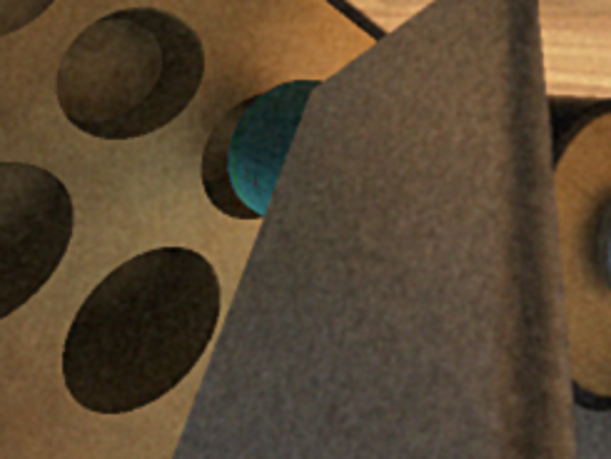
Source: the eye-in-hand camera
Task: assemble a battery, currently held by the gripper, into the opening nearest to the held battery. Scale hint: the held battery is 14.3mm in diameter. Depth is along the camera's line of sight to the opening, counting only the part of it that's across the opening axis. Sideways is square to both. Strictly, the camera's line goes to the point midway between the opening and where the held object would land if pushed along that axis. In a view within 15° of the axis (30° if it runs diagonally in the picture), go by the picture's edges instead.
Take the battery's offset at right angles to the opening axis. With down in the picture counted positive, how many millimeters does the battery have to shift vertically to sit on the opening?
2 mm
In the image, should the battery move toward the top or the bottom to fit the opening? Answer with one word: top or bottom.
bottom
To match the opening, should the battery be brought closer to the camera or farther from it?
Farther
